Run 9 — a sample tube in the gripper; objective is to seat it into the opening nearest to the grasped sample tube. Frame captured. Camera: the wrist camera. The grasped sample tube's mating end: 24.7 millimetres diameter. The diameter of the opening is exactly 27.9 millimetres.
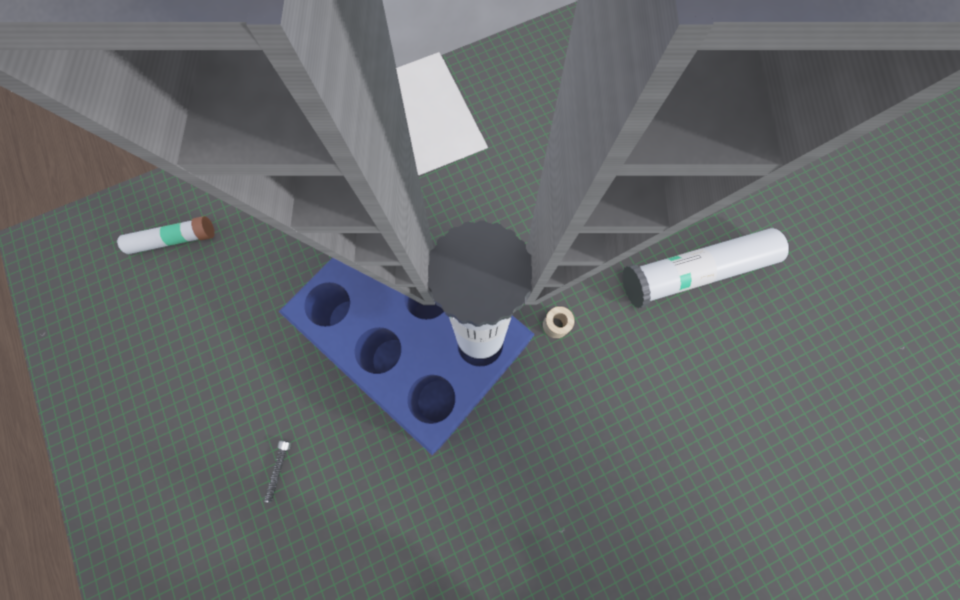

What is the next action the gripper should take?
It's lined up and straight, so push it straight in.
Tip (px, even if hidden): [480, 334]
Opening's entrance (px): [480, 343]
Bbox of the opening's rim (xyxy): [456, 320, 503, 366]
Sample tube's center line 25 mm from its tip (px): [480, 325]
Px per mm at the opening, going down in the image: 1.7
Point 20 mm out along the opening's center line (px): [480, 337]
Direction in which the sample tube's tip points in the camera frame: [0.00, 0.24, 0.97]
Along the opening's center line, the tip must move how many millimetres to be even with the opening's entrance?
Unclear when looking along the axis: about 14 to 42 mm. A look from the side would help.
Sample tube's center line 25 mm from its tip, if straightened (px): [480, 325]
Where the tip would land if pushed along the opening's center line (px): [480, 344]
